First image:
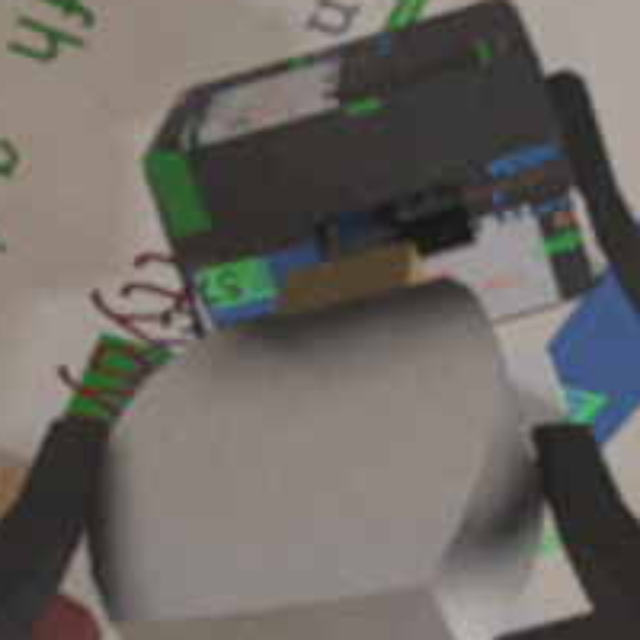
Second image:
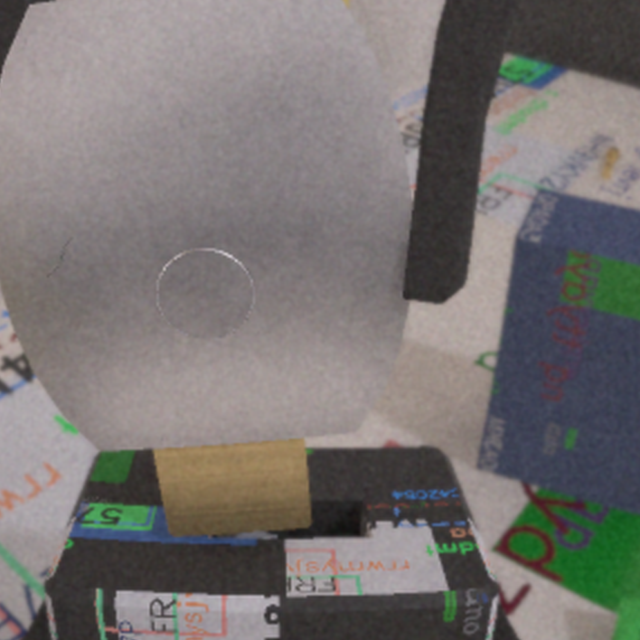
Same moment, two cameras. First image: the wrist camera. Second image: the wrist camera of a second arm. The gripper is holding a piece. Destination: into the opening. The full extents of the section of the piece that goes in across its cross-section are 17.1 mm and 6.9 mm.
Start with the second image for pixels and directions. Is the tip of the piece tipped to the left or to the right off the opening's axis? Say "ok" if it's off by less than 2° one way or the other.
right
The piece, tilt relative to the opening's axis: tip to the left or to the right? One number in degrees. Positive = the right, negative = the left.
5
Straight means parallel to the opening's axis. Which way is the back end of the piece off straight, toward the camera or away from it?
Toward the camera, by 4°.
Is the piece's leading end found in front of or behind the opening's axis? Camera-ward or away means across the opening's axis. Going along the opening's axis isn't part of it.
in front
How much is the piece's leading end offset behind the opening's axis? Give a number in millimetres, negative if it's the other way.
-3.6
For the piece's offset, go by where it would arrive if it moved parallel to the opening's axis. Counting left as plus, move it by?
-6.1 mm
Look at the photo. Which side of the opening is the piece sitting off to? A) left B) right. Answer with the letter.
A
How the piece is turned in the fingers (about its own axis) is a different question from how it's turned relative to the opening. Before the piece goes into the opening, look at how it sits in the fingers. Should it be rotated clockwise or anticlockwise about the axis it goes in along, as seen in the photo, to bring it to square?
It should be rotated clockwise.
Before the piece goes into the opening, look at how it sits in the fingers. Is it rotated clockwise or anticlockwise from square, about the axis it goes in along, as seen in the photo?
It's rotated anticlockwise from square.
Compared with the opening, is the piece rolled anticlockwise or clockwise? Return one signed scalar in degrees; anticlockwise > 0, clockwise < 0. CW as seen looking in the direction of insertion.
1
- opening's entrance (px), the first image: [394, 233]
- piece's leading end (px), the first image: [357, 278]
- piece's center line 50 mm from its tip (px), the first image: [306, 551]
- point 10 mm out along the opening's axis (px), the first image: [394, 267]
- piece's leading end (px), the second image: [240, 516]
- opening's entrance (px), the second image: [289, 516]
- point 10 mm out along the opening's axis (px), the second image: [290, 450]
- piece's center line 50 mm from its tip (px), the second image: [192, 112]
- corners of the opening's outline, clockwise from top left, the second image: [215, 497], [362, 497], [369, 535], [210, 536]
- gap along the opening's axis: 2.4 mm
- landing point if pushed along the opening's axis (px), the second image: [241, 532]
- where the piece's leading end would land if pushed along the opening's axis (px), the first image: [358, 270]
